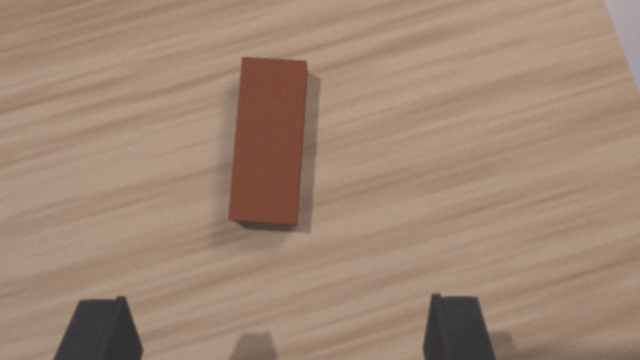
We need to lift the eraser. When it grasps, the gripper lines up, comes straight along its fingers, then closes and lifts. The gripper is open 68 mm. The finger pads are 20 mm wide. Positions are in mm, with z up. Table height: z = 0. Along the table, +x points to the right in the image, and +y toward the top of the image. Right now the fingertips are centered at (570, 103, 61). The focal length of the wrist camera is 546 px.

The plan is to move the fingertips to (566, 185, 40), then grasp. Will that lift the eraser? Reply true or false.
false

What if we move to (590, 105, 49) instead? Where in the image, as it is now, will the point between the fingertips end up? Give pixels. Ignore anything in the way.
(363, 308)

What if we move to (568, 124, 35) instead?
(283, 235)

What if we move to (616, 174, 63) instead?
(469, 27)

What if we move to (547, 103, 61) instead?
(181, 322)

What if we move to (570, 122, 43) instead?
(286, 238)

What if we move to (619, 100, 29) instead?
(457, 319)

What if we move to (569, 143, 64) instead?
(279, 148)
